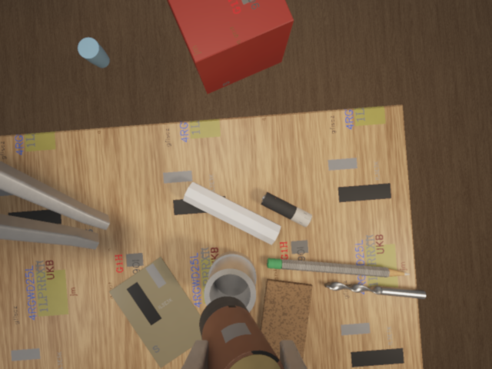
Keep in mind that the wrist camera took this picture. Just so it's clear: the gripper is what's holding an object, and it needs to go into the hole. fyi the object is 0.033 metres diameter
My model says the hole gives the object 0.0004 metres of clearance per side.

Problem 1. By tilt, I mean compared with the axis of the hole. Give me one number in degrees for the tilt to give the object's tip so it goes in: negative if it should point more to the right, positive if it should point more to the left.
-16°
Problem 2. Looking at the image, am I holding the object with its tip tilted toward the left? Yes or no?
Yes
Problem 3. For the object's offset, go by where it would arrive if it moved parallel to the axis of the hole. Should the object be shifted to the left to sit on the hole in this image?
No
